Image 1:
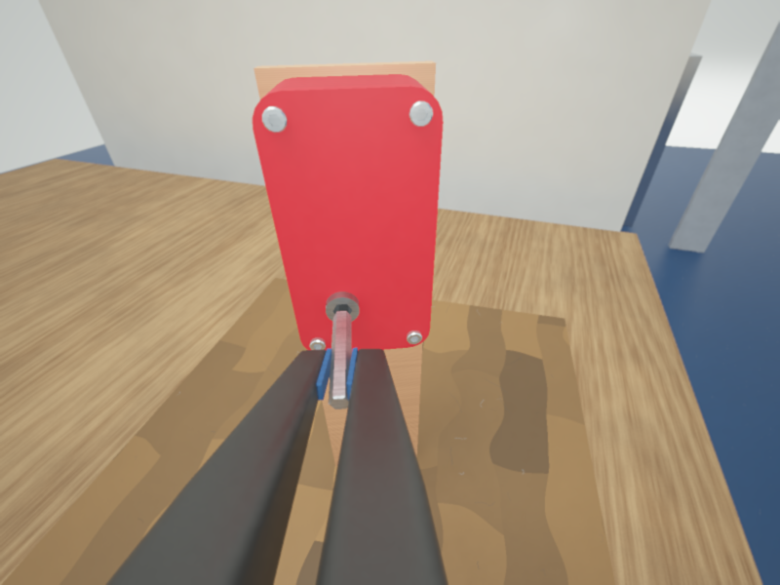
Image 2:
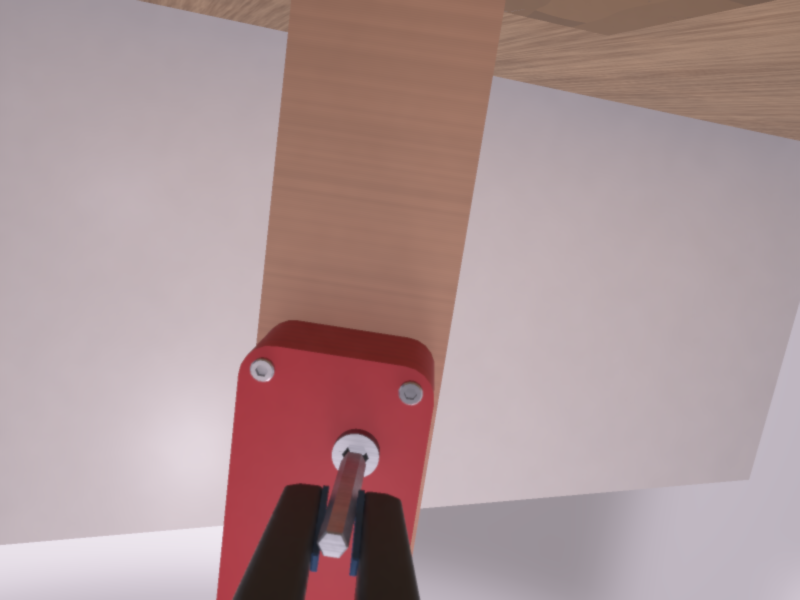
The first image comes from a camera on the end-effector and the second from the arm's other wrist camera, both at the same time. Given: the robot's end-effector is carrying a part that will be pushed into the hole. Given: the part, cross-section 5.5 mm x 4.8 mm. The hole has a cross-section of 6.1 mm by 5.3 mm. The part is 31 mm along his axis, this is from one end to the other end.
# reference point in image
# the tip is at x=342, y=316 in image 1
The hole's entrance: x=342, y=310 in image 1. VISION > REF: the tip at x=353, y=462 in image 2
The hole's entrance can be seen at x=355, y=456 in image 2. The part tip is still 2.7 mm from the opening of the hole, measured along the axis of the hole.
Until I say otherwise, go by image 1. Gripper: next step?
It's lined up and straight, so slide it straight in.

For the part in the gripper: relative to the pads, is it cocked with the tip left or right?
left
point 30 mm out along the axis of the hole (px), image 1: x=341, y=389
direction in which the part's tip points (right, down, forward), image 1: [-0.08, -0.59, 0.80]
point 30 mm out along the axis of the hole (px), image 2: x=334, y=531
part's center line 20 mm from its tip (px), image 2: x=341, y=510
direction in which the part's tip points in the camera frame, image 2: [0.05, -0.21, 0.98]
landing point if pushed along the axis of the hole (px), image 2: x=355, y=456
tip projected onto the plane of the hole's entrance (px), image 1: x=342, y=310
